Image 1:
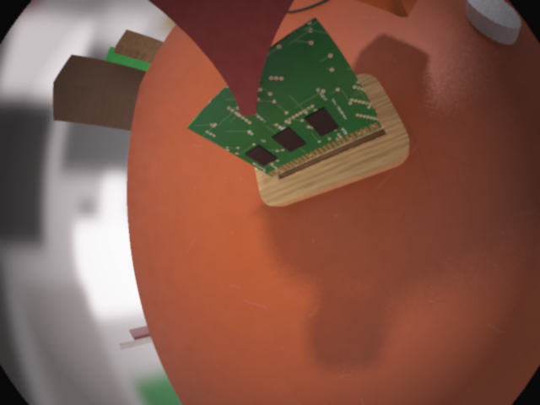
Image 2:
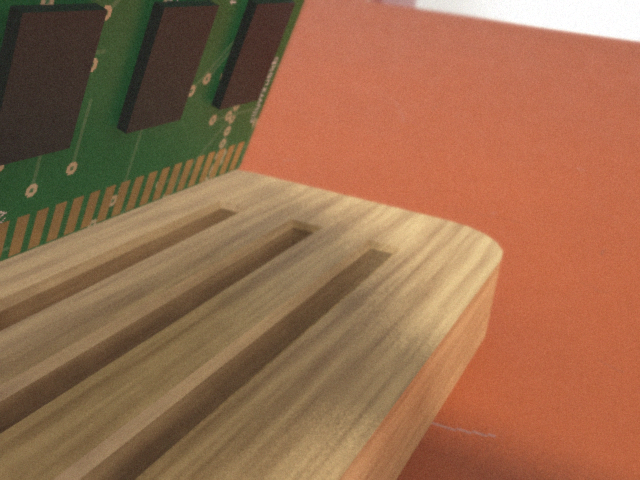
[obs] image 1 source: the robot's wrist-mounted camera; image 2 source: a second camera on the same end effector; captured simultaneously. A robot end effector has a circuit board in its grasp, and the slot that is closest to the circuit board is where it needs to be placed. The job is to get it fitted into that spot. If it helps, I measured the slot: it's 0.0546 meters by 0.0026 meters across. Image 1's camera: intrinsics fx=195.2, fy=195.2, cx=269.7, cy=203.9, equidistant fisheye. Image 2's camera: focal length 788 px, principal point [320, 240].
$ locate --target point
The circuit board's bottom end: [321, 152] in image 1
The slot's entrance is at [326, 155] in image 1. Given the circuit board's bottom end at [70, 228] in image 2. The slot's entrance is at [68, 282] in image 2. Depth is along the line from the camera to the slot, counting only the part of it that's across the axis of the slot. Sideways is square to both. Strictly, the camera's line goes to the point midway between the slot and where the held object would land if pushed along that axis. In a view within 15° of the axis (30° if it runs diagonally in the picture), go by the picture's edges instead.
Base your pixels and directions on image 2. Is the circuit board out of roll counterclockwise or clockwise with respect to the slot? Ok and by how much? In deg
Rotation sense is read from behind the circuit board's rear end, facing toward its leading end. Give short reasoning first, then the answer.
Across its leading end, its midline runs from [63, 223] to [77, 233]
Matched to the slot, that would run from [63, 223] to [77, 233]
So it's rolled about 0°
Answer: 0°
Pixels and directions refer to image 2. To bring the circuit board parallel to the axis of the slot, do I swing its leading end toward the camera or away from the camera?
toward
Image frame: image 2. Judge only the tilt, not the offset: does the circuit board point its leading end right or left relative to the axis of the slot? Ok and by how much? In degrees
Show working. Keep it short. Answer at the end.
Leading end at [70, 228]
10 mm back along its center line: [100, 124]
If it were straight, that would be at [69, 112]
The difference has a component of 30.1 px right
At about 13.12 px/mm, that's 30.1 / 13.12 = 2.3 mm
Its rear end leans asin(2.3 / 10) = 13° that way, so its leading end points left
Answer: left, 13°
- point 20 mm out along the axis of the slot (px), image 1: [303, 141]
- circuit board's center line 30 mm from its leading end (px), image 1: [272, 106]
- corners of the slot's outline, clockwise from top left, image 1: [277, 174], [383, 127], [386, 133], [278, 179]
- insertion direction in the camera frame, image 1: [0.63, 0.02, 0.77]
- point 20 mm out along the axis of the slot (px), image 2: [66, 47]
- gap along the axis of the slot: 4.9 mm
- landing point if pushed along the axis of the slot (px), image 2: [70, 281]
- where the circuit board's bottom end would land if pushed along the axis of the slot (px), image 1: [325, 155]
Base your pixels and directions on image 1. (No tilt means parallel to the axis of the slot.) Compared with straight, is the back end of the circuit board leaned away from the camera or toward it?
Away from the camera
